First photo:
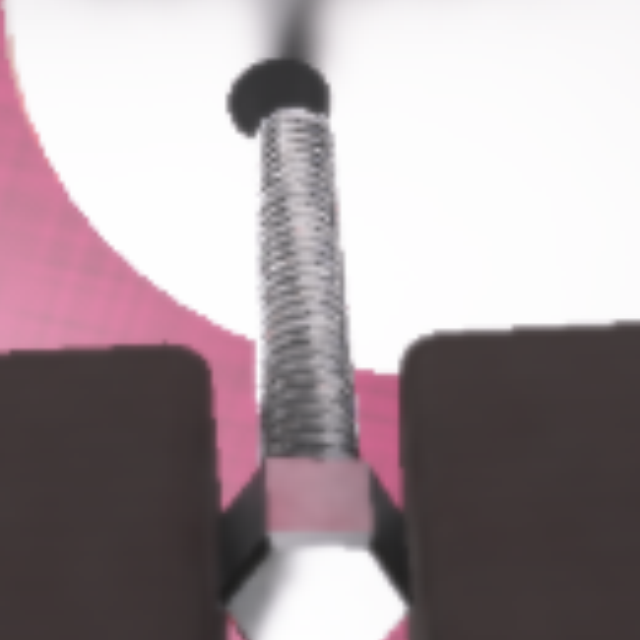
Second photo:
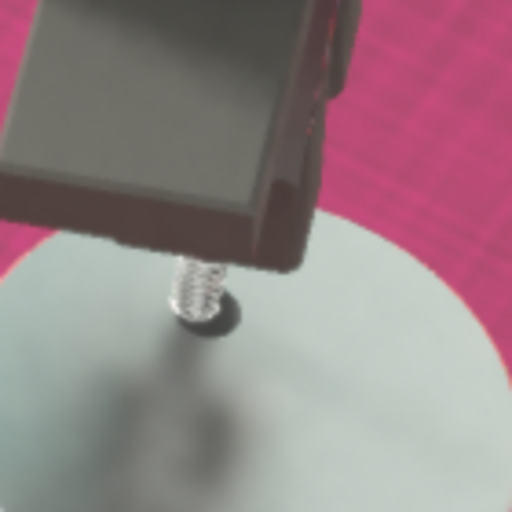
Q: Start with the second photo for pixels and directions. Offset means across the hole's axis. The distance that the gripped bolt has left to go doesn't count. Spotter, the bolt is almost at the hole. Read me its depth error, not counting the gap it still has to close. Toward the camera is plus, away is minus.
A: +0.6 mm

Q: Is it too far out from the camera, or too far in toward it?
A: Too far in toward the camera, 0.6 mm.

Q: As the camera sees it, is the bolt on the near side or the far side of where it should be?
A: the near side

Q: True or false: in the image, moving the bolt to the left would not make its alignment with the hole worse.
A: False

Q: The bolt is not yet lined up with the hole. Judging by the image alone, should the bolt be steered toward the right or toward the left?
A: Toward the right

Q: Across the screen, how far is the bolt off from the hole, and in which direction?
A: 1.1 mm to the left
